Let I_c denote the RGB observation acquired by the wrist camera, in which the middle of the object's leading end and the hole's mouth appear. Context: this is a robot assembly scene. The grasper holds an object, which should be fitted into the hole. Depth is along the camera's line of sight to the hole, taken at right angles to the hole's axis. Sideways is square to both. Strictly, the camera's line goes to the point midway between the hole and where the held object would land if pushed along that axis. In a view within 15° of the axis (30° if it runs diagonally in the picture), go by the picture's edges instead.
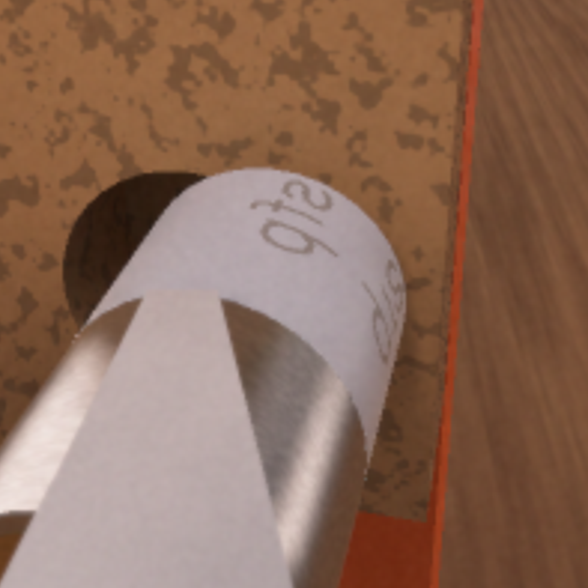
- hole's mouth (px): (184, 291)
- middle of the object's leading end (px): (272, 288)
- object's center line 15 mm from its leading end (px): (241, 355)
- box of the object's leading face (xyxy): [147, 167, 405, 400]
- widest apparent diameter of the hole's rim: 260 px
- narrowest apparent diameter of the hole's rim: 220 px
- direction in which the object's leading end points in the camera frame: [0.27, -0.36, 0.89]
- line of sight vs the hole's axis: 33°
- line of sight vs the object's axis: 34°
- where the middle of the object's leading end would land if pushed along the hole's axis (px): (275, 281)
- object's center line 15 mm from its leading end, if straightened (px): (244, 351)
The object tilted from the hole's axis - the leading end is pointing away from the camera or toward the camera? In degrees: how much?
toward, 3°
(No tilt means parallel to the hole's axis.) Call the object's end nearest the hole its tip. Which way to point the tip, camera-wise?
Away from the camera.
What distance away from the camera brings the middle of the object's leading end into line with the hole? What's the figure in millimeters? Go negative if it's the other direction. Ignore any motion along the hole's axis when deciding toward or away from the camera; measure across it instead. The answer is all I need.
8
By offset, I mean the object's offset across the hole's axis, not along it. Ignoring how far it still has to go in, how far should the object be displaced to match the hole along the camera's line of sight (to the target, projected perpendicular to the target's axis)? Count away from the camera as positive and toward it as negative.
+8 mm
